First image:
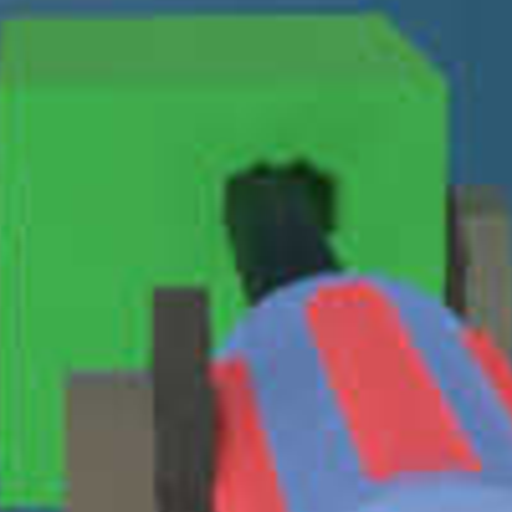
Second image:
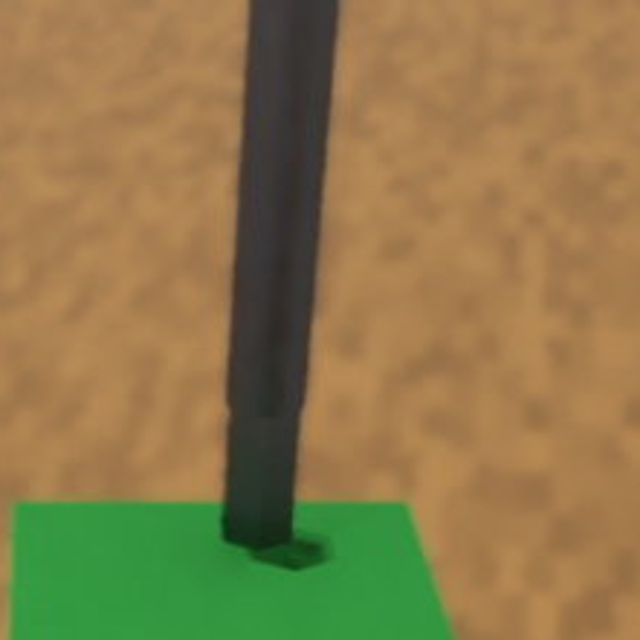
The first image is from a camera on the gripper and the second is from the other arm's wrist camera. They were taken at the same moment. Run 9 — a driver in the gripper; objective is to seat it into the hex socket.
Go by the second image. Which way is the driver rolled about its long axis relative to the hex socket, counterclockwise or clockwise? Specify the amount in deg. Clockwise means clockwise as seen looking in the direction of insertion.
2° clockwise
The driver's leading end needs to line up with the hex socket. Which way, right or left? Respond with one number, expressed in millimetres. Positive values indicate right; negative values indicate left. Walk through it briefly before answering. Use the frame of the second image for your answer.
Tip at (255, 535), hex socket at (289, 548)
Gap along the axis ≈ 0.8 mm
Pushed straight in, it lands at (254, 545)
Its miss has a component of 35.4 px left
Scale that way ≈ 14.14 px/mm
Offset = 35.4 / 14.14 = 2.5 mm
Answer: 2.5
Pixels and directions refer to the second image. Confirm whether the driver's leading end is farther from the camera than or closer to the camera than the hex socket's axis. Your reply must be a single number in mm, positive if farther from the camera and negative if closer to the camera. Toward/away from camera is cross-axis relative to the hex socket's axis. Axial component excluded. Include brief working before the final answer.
Tip at (255, 535), hex socket at (289, 548)
Gap along the axis ≈ 0.8 mm
Pushed straight in, it lands at (254, 545)
Its miss has a component of 1.0 px farther from the camera
Scale that way ≈ 6.39 px/mm
Offset = 1.0 / 6.39 = 0.2 mm
Answer: 0.2
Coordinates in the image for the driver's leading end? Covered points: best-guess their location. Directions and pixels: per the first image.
(261, 201)
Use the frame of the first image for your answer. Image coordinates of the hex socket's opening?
(298, 207)
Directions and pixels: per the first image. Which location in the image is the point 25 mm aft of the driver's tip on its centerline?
(284, 260)
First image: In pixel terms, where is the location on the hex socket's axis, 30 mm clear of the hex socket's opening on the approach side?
(332, 280)
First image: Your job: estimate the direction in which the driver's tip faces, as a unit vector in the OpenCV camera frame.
[0.03, -0.25, 0.97]
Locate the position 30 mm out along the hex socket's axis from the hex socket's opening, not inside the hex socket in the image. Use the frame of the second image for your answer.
(326, 113)
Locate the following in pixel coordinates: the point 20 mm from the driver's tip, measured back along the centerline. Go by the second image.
(275, 257)
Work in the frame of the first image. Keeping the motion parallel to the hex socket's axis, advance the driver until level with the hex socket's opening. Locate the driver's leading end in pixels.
(260, 200)
